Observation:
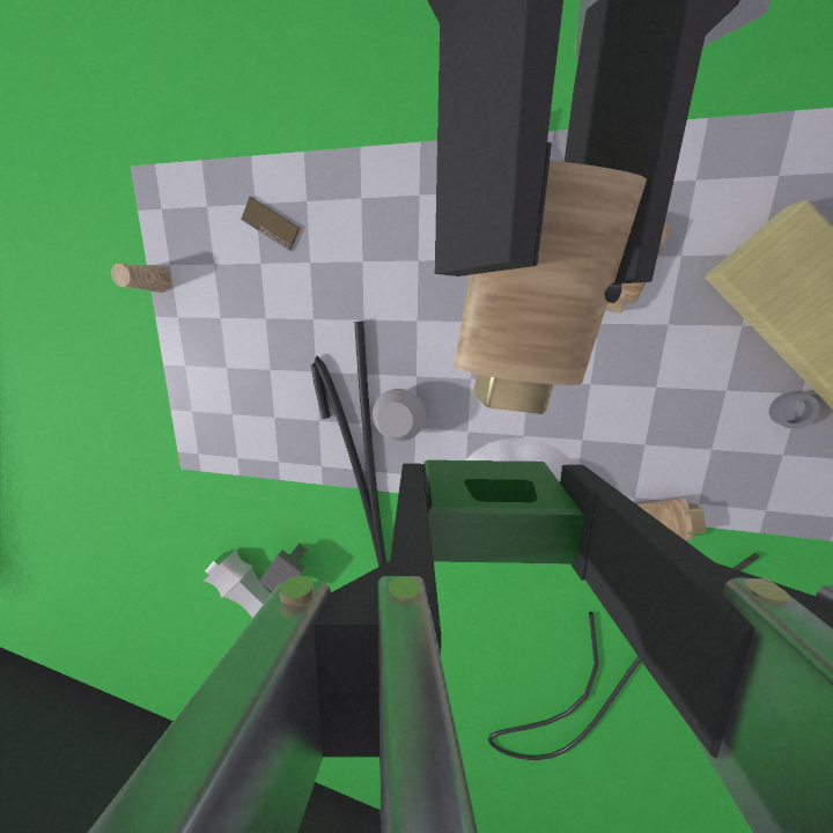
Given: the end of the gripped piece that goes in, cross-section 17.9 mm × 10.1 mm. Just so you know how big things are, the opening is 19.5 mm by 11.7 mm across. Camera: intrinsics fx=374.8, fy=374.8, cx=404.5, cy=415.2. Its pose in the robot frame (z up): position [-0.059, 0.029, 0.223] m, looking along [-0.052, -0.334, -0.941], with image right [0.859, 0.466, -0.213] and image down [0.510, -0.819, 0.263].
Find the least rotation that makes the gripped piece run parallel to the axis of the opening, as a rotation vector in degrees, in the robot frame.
[-2, -1, 7]

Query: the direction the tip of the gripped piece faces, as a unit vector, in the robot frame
[0.35, -0.93, -0.10]

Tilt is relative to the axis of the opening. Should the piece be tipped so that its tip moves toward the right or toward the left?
Its tip should move toward the right.

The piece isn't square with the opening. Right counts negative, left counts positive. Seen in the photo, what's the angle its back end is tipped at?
-7.0°

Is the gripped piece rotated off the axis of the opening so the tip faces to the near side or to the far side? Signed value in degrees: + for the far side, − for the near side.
1.4
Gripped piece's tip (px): (510, 403)
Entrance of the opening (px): (501, 490)
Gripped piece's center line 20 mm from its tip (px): (530, 322)
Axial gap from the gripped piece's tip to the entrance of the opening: 24.5 mm
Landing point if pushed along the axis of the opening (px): (501, 490)
